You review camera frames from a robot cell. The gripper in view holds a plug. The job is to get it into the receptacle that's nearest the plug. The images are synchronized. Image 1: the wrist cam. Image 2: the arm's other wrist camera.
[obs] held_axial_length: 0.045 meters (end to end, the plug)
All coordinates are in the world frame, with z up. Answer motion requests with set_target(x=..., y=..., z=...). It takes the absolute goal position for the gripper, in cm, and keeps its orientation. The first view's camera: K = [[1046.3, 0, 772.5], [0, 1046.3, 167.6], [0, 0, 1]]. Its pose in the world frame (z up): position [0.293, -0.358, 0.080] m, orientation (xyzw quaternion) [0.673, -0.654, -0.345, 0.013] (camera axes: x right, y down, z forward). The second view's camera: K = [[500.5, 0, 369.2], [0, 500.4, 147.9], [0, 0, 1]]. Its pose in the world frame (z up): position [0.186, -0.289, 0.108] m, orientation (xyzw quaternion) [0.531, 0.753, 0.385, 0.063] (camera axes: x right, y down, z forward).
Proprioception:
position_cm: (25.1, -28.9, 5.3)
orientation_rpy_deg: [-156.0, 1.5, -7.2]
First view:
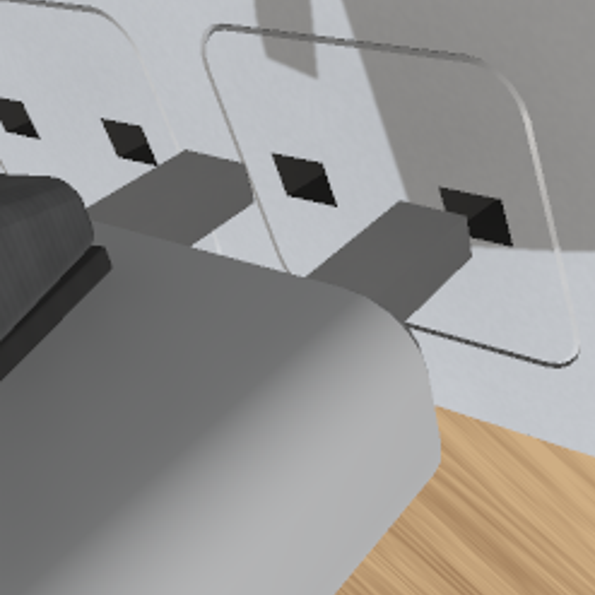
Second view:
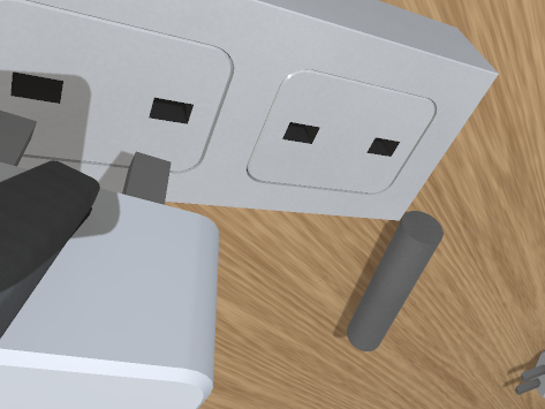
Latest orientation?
[-156.0, 1.5, -7.2]

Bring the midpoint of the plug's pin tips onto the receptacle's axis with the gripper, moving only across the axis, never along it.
set_target(x=24.6, y=-28.6, z=5.3)

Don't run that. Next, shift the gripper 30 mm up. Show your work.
Now at (25.1, -28.9, 5.3)
Move by (0.0, 0.0, 3.0)
x: 25.1 + 0.0 = 25.1
y: -28.9 + 0.0 = -28.9
z: 5.3 + 3.0 = 8.3
=> set_target(x=25.1, y=-28.9, z=8.3)
